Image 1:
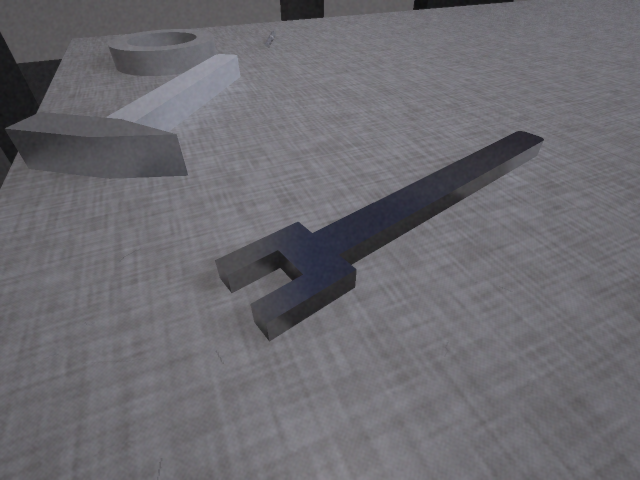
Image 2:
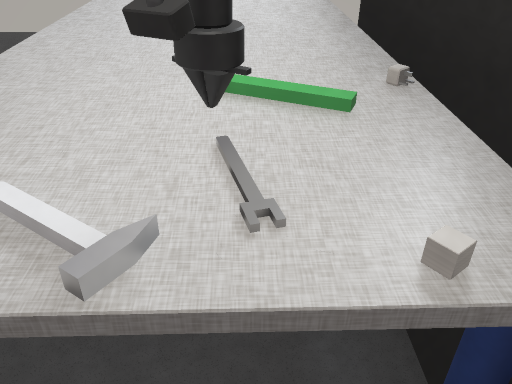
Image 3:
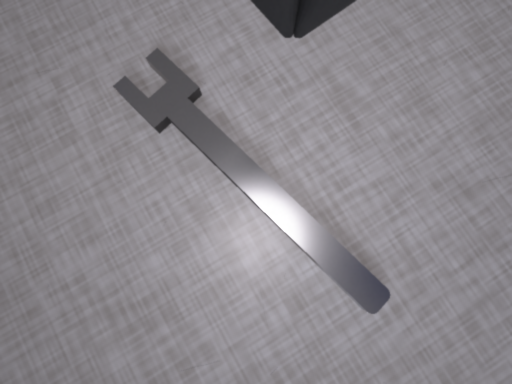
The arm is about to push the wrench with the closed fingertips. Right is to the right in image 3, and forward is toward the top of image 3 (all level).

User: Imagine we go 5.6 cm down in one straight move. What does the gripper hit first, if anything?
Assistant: Nothing
